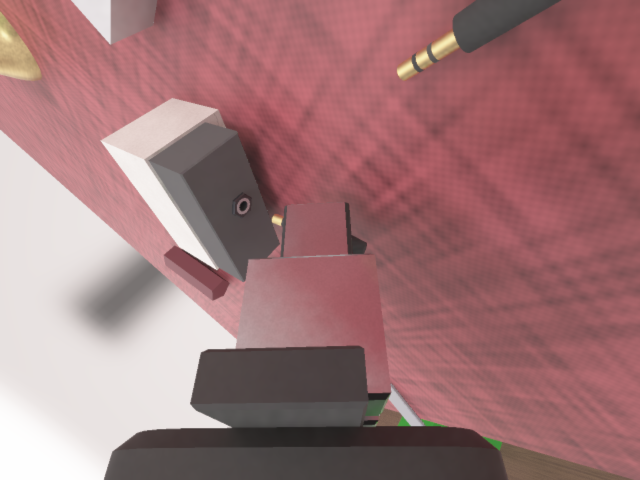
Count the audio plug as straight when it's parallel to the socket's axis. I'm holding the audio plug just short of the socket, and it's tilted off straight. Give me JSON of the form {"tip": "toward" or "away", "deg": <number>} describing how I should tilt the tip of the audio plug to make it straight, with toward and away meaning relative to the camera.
{"tip": "away", "deg": 11}
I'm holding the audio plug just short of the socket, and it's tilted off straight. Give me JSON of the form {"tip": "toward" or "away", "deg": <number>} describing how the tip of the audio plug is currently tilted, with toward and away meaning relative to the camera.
{"tip": "toward", "deg": 11}
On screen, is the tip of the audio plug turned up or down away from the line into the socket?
down
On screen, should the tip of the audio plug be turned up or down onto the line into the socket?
up
